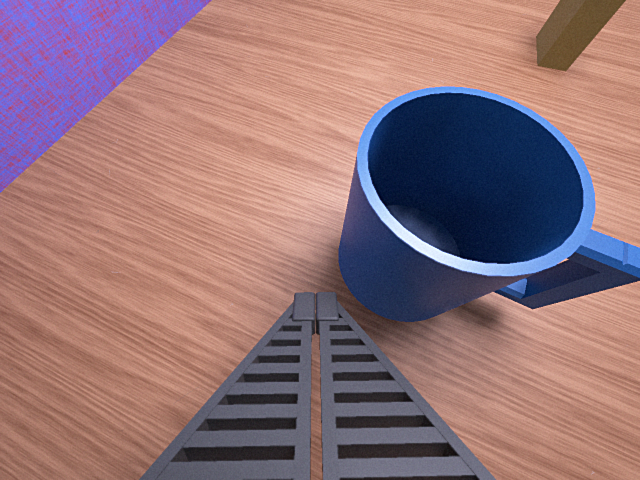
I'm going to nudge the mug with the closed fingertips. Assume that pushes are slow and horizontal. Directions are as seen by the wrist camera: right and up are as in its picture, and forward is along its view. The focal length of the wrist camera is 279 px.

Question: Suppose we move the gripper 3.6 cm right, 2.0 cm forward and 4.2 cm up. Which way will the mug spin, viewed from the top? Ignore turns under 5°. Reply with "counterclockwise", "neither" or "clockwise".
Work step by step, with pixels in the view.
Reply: The push goes from (315, 299) to (393, 200).
In the view, it goes mostly up.
The center of mass is at (433, 235). Projected to the push's height, it's at (444, 222).
The push's line passes left of the center of mass.
Pushing up, left of the center of mass, turns it clockwise.
Answer: clockwise

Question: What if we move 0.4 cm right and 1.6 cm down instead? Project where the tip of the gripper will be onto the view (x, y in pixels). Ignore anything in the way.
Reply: (326, 340)

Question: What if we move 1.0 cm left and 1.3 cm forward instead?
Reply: (292, 293)

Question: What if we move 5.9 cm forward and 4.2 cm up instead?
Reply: (317, 208)

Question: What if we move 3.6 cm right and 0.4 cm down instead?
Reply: (406, 310)

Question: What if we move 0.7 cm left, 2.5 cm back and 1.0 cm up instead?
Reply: (290, 285)
